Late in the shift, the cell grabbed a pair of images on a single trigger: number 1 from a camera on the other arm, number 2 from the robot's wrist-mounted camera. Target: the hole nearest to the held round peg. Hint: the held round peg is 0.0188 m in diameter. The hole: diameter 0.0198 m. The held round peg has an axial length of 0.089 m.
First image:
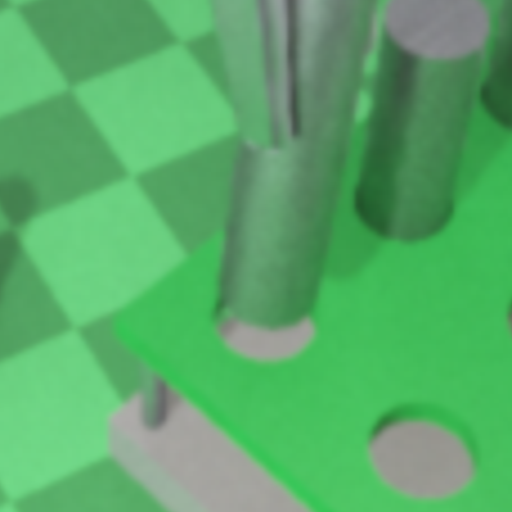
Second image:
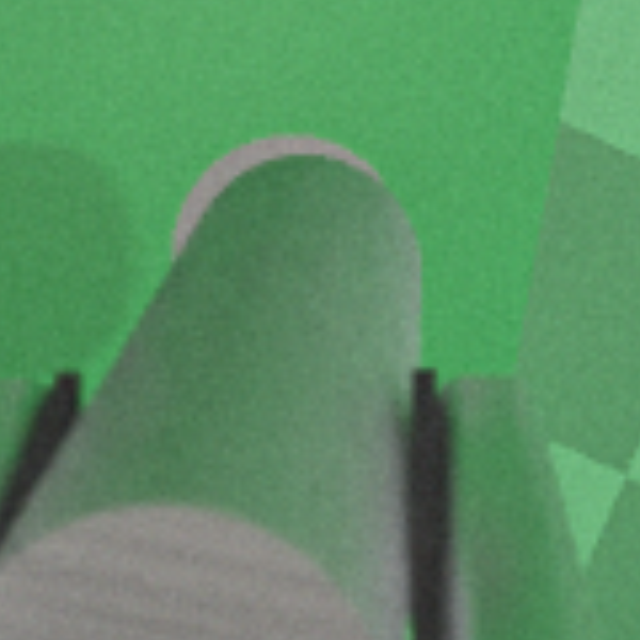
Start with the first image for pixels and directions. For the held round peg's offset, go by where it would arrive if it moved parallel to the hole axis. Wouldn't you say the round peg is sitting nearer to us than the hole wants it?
Yes
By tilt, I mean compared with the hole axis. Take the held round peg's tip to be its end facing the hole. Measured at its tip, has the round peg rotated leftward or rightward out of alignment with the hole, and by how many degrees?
Leftward, 3°
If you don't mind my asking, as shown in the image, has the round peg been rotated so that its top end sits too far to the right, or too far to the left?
Its top end sits 3° too far to the right.
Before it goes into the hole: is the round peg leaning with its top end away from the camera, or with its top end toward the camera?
away
